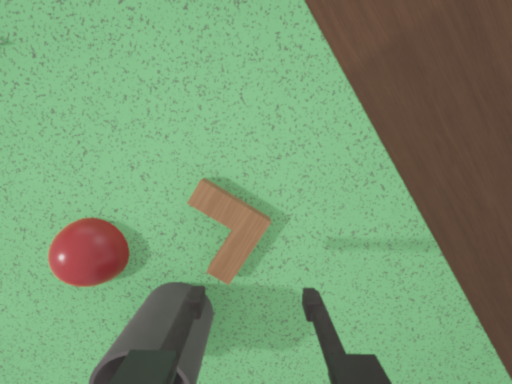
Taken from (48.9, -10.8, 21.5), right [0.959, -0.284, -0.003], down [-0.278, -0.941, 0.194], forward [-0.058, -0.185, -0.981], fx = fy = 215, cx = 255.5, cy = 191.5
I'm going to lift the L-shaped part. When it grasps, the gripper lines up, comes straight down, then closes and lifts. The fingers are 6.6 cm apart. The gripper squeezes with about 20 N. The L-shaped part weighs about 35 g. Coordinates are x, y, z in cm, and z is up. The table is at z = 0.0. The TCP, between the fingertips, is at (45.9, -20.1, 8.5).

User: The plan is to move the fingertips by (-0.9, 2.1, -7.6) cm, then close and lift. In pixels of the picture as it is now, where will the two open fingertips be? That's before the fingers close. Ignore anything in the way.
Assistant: (207, 229) and (272, 230)

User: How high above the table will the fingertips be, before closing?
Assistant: 0.8 cm

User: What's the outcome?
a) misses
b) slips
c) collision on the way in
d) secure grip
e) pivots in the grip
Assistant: d

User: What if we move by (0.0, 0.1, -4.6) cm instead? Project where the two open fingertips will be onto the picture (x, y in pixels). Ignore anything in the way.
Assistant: (216, 258) and (290, 260)

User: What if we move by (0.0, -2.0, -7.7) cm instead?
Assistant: (228, 262) and (291, 263)

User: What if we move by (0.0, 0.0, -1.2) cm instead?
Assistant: (209, 283) and (299, 285)

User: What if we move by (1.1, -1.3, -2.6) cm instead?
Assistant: (231, 283) and (312, 284)
